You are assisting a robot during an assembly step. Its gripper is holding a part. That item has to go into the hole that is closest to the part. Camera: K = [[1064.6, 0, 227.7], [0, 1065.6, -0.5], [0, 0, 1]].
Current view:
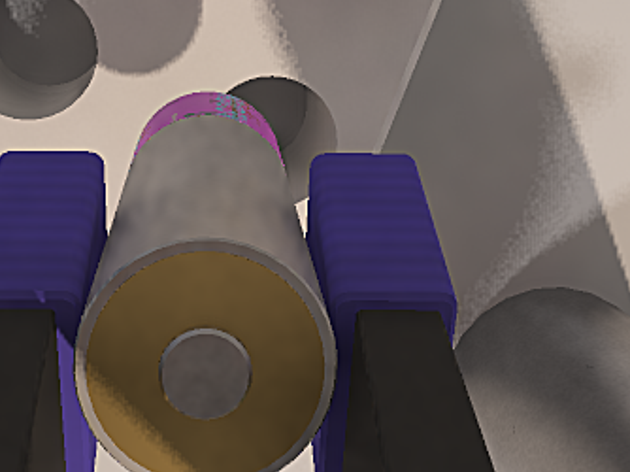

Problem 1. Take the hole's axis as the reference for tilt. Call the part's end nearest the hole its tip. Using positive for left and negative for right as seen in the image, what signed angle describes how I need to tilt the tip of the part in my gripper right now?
3°
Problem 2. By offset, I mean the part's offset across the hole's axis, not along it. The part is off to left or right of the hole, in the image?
Left
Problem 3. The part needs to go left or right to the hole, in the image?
Right
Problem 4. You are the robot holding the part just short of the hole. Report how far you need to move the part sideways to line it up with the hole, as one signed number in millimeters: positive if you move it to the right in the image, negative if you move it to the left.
+11.3 mm
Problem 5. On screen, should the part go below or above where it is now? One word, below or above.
below
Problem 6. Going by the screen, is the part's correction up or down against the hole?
The correction is down on the screen.
